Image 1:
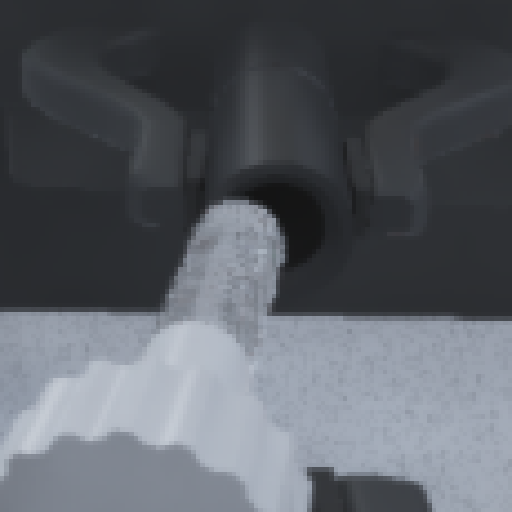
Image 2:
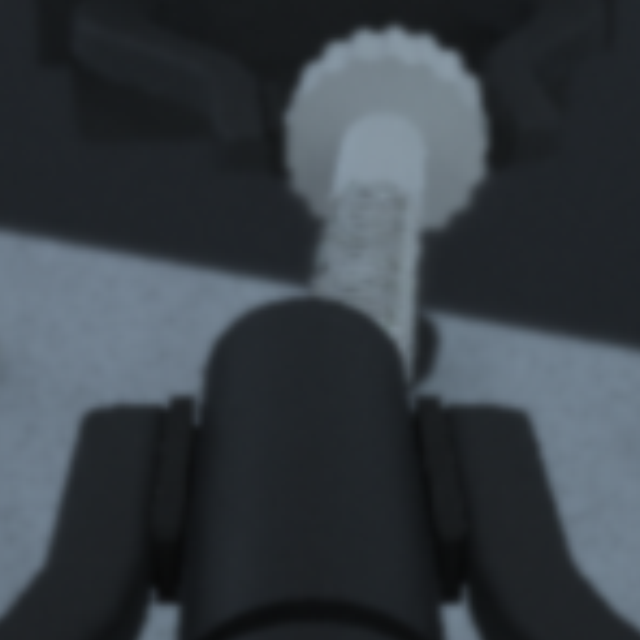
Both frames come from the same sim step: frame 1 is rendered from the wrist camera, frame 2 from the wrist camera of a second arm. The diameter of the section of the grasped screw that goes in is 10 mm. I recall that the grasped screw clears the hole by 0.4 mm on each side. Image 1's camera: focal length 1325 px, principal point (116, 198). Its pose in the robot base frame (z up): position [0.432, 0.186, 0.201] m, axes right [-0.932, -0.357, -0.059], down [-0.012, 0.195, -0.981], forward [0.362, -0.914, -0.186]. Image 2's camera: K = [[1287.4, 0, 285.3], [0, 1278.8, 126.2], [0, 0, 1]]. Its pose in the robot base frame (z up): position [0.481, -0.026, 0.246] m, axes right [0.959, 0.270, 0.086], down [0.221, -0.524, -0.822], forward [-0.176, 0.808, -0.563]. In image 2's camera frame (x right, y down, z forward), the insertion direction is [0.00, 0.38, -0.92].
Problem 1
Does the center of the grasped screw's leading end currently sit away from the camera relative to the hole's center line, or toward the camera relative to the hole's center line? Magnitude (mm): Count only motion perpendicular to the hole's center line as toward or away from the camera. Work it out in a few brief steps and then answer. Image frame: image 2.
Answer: Image 2: leading end at (352, 366), hole at (304, 384)
Image 1: leading end at (239, 241), hole at (277, 233)
Let g be the gap along the axis, d the offset away from image 2's camera, and s the offset to the right in image 2
s ≈ 4.1 mm
In image 2 it looks 1.4 mm out along the axis: 0.56 g - 0.83 d + 0.03 s = 1.4
In image 1 it looks 0.8 mm out along the axis: 0.41 g + 0.9 d - 0.14 s = 0.8
Solving: g = 2.7 mm, d = 0.3 mm
=> away, 0.3 mm
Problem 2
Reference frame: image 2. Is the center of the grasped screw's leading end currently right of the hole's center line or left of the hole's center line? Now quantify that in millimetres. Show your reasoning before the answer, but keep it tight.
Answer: Leading end at (352, 366), hole at (304, 384)
Gap along the axis ≈ 2.6 mm
Pushed straight in, it lands at (354, 384)
Its miss has a component of 49.8 px right
Scale that way ≈ 12.17 px/mm
Offset = 49.8 / 12.17 = 4.1 mm
=> right, 4.1 mm
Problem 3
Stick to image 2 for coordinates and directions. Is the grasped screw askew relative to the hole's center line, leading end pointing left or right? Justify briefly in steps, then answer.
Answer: Leading end at (352, 366)
50 mm back along its center line: (385, 139)
If it were straight, that would be at (332, 137)
The difference has a component of 52.3 px right
At about 8.35 px/mm, that's 52.3 / 8.35 = 6.3 mm
Its back end leans asin(6.3 / 50) = 7° that way, so its leading end points left
=> left
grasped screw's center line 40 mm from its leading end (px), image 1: (171, 447)
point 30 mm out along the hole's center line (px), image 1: (282, 374)
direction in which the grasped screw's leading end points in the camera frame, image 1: [0.22, -0.38, 0.90]
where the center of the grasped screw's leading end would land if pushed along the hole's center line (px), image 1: (239, 231)
